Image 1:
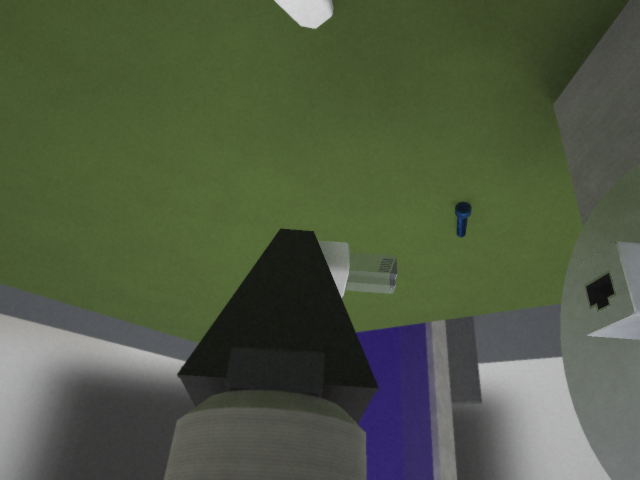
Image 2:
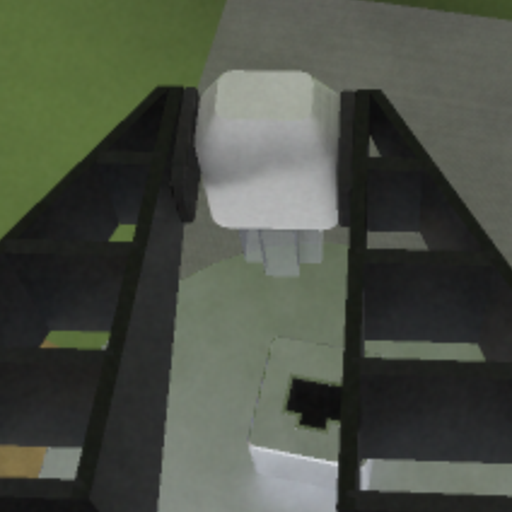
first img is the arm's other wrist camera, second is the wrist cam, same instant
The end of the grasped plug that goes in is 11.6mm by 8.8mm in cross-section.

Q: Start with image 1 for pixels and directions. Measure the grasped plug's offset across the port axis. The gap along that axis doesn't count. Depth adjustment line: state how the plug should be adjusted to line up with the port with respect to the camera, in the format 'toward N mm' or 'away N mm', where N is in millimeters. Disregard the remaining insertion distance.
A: toward 3.1 mm
